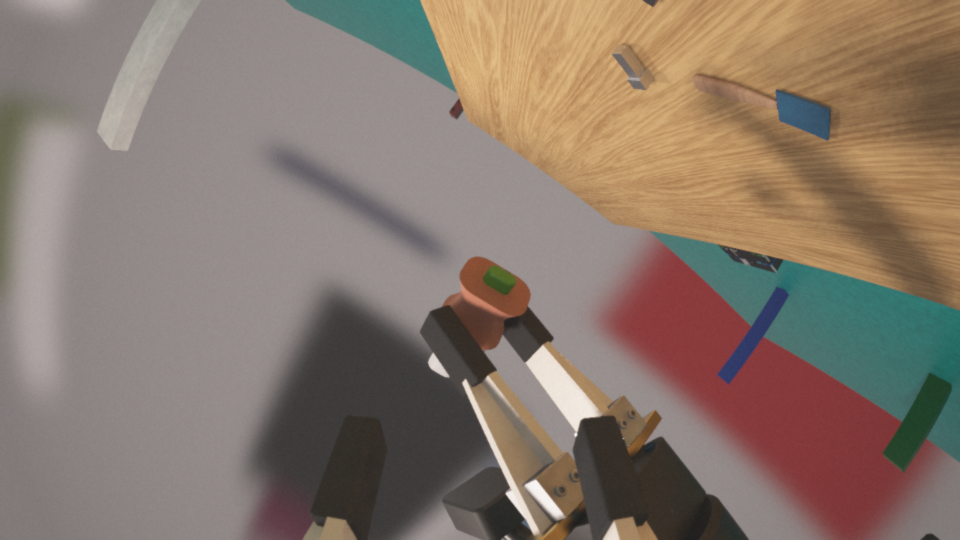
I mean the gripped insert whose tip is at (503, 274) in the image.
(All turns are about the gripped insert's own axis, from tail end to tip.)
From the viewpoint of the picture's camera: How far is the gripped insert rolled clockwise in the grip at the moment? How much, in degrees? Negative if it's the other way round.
-31
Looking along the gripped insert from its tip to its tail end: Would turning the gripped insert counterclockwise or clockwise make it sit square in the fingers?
clockwise
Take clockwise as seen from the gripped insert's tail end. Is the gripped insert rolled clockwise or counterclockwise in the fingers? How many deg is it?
clockwise, 31°
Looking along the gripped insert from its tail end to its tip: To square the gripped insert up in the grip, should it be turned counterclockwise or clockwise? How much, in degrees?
counterclockwise, 31°
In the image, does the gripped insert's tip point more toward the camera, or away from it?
toward
